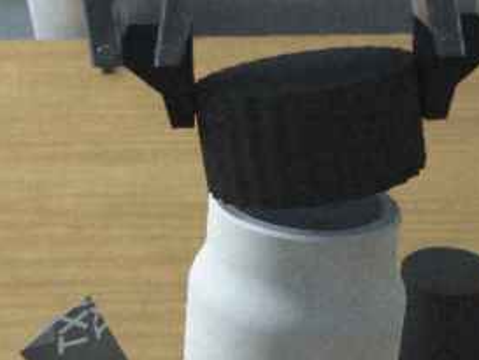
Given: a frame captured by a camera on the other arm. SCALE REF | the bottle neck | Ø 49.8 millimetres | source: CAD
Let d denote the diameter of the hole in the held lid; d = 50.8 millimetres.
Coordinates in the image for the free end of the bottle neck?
(305, 199)
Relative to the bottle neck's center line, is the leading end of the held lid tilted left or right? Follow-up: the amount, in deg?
13° right
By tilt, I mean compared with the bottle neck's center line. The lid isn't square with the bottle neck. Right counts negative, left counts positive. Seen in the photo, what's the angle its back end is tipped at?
13°
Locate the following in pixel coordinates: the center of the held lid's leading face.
(315, 172)
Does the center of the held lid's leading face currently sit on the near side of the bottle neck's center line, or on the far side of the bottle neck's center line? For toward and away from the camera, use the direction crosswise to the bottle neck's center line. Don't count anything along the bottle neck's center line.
Far side
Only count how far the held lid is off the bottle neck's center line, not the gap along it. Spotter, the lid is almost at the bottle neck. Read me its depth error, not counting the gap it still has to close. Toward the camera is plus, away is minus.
-2.6 mm
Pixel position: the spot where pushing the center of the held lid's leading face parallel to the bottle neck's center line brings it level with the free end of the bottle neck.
(313, 196)
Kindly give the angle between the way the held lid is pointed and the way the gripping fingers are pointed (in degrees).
8
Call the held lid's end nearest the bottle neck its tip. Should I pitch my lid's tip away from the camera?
Yes.
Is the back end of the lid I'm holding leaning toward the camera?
No.
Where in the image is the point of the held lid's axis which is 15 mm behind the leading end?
(308, 116)
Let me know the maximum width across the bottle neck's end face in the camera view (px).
185
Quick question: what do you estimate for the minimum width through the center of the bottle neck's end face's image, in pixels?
67
